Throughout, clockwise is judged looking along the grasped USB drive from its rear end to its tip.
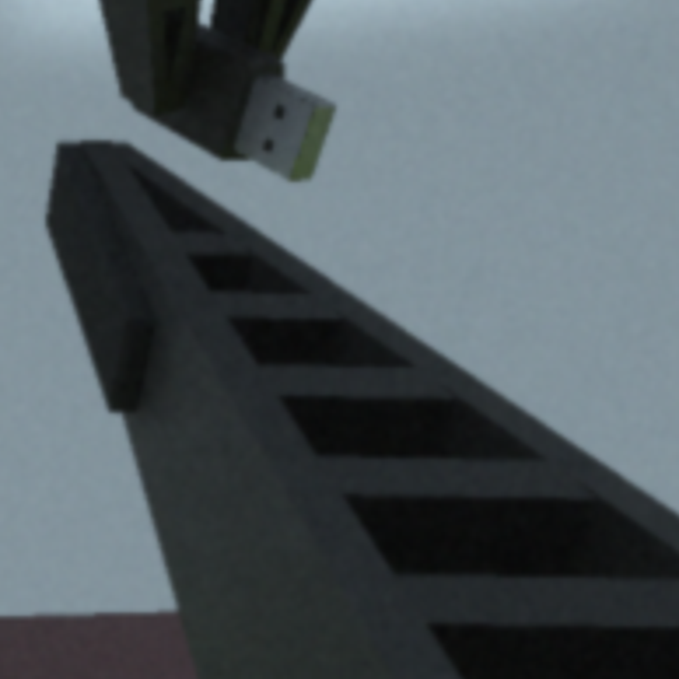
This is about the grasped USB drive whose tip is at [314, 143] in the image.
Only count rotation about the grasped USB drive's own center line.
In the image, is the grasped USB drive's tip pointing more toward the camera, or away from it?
toward
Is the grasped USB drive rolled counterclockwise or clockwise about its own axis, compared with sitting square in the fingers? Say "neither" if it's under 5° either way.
counterclockwise
